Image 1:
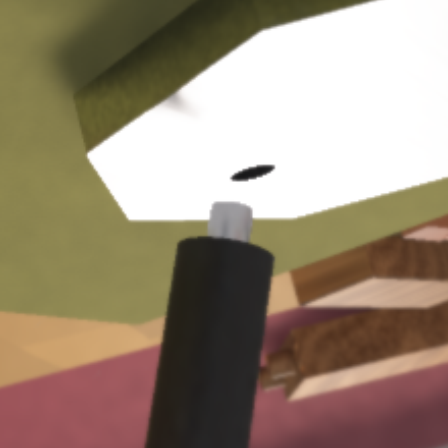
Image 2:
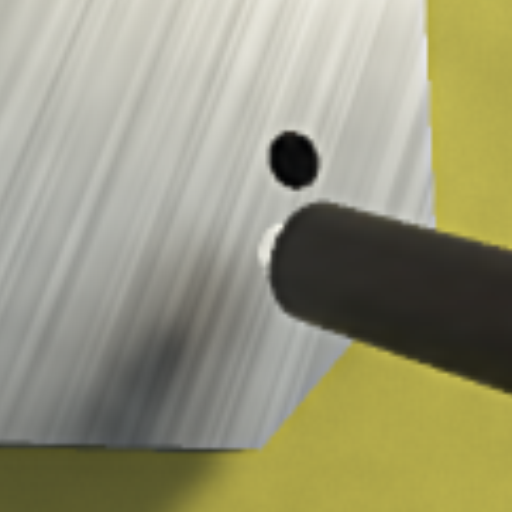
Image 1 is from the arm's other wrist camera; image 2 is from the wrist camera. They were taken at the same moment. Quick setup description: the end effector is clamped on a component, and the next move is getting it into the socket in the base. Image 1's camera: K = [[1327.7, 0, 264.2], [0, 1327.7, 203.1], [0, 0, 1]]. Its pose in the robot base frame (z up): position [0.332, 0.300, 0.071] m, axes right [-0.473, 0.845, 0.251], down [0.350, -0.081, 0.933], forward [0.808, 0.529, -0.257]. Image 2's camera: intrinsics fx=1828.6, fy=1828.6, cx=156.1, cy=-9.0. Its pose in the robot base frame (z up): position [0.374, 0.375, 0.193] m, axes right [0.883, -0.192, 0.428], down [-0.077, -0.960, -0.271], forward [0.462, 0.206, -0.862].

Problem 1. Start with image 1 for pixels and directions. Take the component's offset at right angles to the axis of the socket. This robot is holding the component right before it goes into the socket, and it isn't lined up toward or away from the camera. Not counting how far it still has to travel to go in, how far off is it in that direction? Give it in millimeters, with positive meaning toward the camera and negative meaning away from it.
+12.6 mm

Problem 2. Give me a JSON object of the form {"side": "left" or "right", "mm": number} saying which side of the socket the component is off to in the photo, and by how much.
{"side": "left", "mm": 3.8}

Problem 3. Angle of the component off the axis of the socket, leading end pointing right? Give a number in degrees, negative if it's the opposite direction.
22

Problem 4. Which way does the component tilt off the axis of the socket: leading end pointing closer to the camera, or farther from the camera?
farther

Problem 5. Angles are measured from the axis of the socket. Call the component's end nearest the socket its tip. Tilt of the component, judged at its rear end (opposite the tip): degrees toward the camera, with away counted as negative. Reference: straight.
5°

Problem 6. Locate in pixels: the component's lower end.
(232, 207)

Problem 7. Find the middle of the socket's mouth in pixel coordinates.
(252, 173)

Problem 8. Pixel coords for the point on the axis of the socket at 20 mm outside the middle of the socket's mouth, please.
(289, 311)

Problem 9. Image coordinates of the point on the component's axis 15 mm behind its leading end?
(215, 320)

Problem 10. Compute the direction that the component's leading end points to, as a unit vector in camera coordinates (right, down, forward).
[0.13, -0.94, 0.32]

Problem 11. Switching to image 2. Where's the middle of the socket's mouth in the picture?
(293, 160)

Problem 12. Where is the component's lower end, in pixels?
(278, 249)

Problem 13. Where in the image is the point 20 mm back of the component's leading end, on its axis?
(411, 290)

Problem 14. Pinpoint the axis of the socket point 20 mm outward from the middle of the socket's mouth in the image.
(390, 122)

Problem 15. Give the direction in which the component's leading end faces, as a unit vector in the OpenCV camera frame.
[-0.58, -0.08, 0.81]

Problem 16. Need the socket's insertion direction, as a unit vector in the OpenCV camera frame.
[-0.43, 0.27, 0.86]

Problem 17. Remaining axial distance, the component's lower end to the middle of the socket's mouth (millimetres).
7.4 mm

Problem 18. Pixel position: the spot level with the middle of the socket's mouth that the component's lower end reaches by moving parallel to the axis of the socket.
(245, 260)

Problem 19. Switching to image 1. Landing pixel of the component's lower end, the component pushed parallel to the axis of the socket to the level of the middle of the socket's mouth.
(218, 153)

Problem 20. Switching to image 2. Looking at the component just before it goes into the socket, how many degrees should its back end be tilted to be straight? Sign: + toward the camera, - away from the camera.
+5°

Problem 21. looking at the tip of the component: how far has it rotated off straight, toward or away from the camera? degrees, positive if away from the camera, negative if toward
-5°
